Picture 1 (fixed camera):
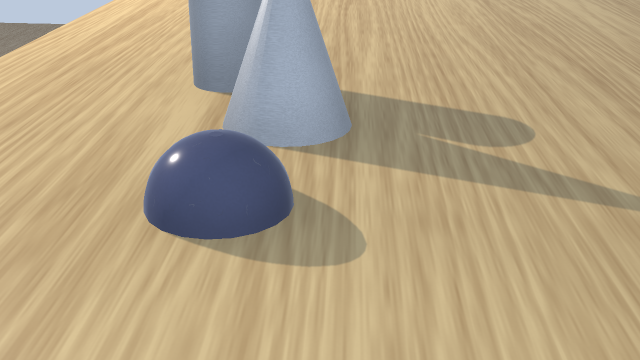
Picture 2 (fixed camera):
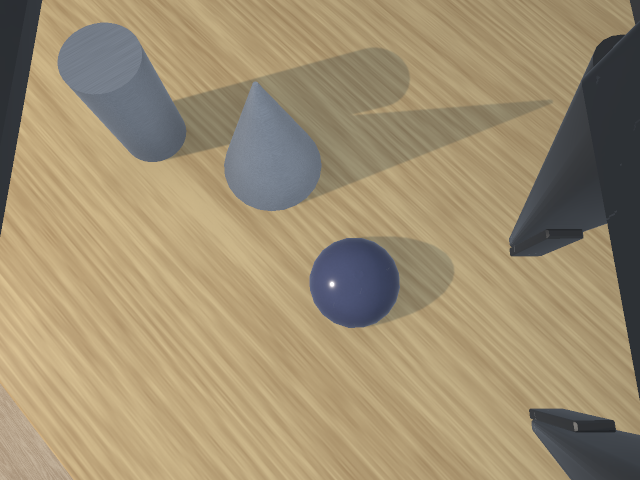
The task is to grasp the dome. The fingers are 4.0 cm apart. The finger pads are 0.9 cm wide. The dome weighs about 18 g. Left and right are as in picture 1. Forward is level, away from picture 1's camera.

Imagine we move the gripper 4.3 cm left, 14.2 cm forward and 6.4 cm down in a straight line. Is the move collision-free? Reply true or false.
true
